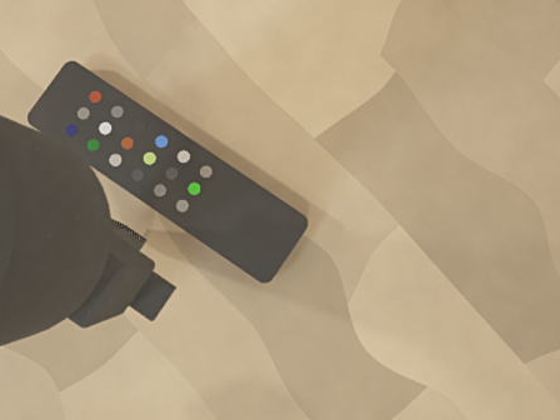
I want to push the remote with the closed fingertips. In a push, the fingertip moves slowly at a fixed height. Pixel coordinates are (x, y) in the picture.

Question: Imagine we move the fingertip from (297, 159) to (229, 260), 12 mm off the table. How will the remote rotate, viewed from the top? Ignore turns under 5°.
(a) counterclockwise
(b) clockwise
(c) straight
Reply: b
